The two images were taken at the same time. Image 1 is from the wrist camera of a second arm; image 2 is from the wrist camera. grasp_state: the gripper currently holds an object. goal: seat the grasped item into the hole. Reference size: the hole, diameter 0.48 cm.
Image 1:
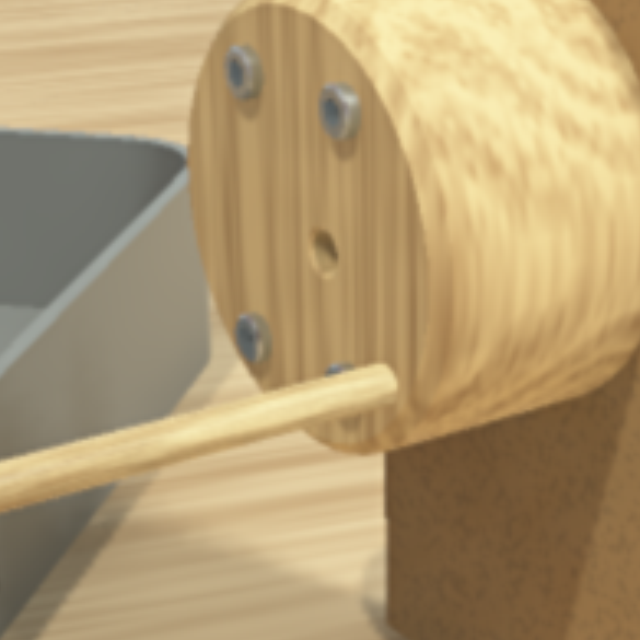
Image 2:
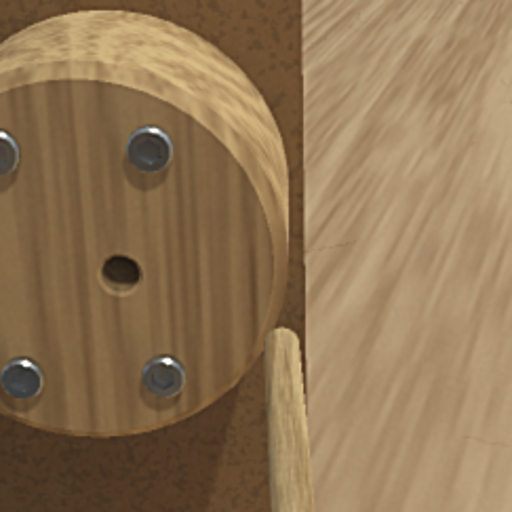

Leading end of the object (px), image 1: (386,384)
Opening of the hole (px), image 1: (322,252)
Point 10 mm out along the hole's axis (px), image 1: (241,271)
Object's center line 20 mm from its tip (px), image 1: (216,429)
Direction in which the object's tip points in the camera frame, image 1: [0.78, -0.28, 0.56]
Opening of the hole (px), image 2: (120,275)
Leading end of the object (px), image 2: (281,343)
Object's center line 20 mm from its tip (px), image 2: (286,419)
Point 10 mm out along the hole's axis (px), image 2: (110,308)
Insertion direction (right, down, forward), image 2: [0.04, -0.44, 0.90]
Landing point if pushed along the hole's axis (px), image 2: (281,323)
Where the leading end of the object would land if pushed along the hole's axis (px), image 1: (433,371)
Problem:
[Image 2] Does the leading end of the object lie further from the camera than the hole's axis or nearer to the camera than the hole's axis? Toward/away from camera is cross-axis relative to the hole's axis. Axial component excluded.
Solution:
Further
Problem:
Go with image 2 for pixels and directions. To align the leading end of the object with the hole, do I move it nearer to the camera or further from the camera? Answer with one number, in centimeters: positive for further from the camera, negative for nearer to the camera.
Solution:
-0.3
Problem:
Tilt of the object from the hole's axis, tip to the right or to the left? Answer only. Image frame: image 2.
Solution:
Left
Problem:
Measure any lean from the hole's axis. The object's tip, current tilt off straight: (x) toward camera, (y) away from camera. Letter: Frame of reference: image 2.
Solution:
y
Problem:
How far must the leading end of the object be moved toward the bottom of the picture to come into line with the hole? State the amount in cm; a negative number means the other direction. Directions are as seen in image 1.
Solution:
-1.4
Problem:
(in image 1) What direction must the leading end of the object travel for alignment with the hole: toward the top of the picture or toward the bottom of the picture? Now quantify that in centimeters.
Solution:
1.4 cm up
